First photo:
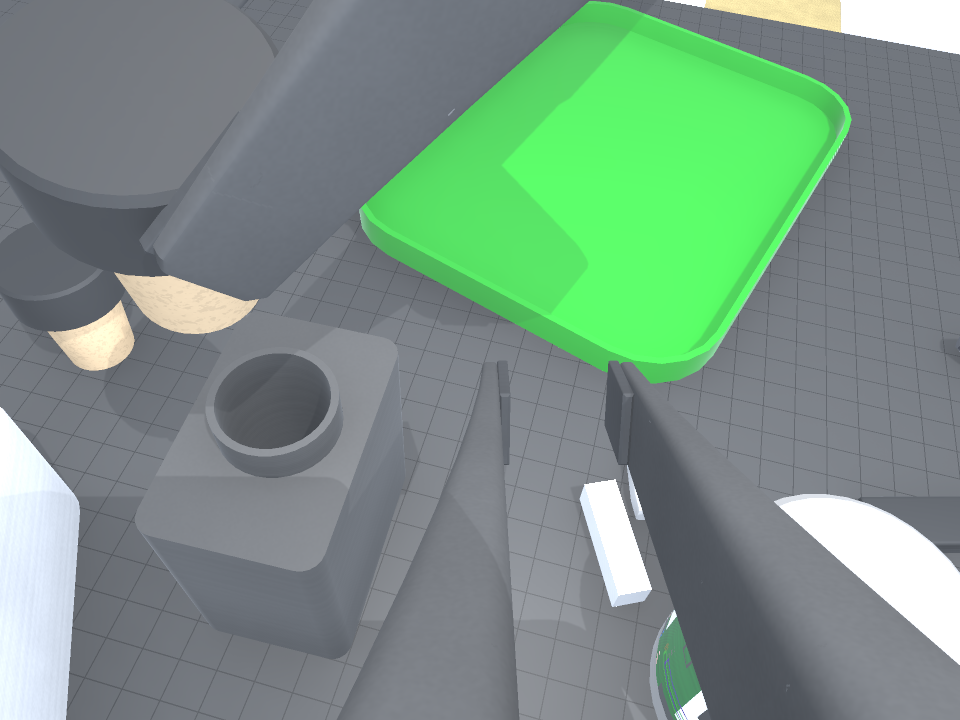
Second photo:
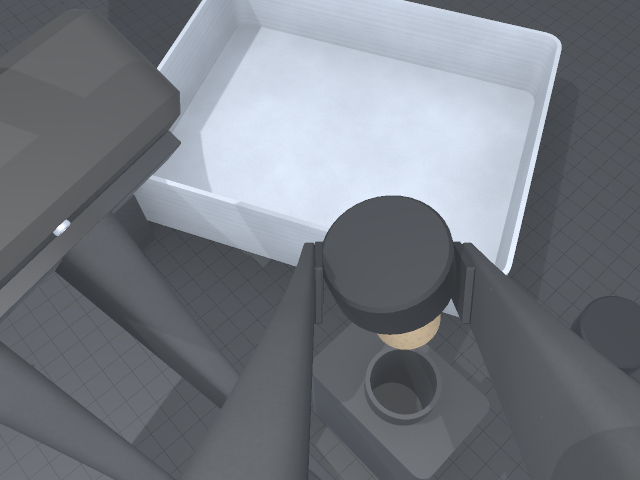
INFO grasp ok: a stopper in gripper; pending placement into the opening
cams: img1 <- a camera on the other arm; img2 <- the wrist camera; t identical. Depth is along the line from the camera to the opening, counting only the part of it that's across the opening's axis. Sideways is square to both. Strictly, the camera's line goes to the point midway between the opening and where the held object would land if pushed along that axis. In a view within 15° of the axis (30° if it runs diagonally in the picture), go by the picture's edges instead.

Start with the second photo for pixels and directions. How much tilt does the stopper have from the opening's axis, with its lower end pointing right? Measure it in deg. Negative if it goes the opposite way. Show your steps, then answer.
Lower end at (406, 317)
30 mm back along its center line: (392, 274)
If it were straight, that would be at (418, 274)
The difference has a component of 24.3 px left
At about 3.69 px/mm, that's 24.3 / 3.69 = 6.6 mm
Its top leans asin(6.6 / 30) = 13° that way, so its lower end points right
Answer: 13

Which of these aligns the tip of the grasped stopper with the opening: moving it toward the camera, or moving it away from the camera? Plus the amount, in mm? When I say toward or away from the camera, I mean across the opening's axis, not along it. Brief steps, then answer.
The second photo: lower end at (406, 317), opening at (403, 381)
The first photo: lower end at (198, 276), opening at (273, 399)
Let g be the gap along the axis, d the offset away from the second photo's camera, and s the offset to the right in the second photo
s ≈ -5.2 mm
In the second photo it looks 18.8 mm out along the axis: 0.31 g + 0.95 d + 0.03 s = 18.8
In the first photo it looks 22.9 mm out along the axis: 0.58 g + 0.13 d + 0.81 s = 22.9
Solving: g = 45.6 mm, d = 5.1 mm
Answer: toward, 5.1 mm

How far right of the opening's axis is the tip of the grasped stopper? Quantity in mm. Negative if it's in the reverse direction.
-5.2

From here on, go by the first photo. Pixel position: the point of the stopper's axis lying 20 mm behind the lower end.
(175, 205)

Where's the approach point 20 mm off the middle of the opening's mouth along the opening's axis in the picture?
(256, 343)

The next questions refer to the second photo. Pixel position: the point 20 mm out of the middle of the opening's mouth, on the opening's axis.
(409, 363)

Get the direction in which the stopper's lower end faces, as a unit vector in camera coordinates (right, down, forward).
[0.23, 0.49, 0.84]

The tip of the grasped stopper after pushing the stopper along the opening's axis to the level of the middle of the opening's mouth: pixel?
(393, 364)

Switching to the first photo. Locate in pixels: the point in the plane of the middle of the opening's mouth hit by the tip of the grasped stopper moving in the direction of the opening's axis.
(251, 422)

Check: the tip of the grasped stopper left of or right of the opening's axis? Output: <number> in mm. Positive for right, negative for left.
-5.8

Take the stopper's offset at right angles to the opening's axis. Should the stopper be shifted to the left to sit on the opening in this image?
No

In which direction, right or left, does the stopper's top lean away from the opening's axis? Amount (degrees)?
right, 1 degree

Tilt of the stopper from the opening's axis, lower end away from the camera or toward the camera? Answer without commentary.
away
